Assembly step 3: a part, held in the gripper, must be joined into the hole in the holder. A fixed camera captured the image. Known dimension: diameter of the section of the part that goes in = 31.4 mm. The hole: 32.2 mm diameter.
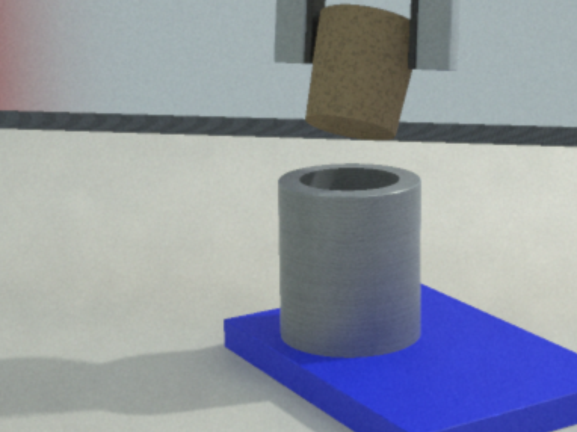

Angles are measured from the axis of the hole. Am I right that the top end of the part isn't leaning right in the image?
No

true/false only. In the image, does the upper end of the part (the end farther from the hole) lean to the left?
false

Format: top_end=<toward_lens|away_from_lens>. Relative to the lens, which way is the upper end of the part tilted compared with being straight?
top_end=away_from_lens

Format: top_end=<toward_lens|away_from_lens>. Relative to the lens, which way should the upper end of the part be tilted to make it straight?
top_end=toward_lens
